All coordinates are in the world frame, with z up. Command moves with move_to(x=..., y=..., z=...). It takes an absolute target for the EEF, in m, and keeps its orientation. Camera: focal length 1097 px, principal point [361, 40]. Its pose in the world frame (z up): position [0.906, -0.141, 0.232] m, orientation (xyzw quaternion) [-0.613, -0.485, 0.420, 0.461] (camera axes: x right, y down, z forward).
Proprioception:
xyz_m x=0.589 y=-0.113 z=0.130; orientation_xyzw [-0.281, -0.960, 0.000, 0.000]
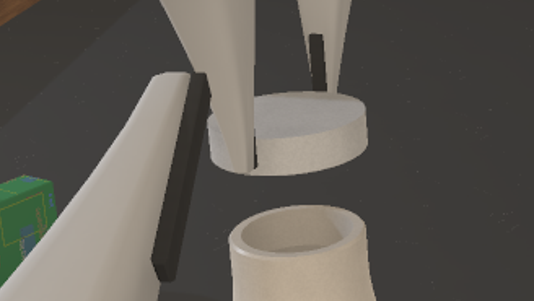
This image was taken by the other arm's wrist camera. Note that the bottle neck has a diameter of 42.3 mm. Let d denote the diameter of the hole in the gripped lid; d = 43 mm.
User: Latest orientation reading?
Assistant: [-0.281, -0.960, 0.000, 0.000]

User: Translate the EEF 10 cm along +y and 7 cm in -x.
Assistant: move_to(x=0.519, y=-0.013, z=0.130)
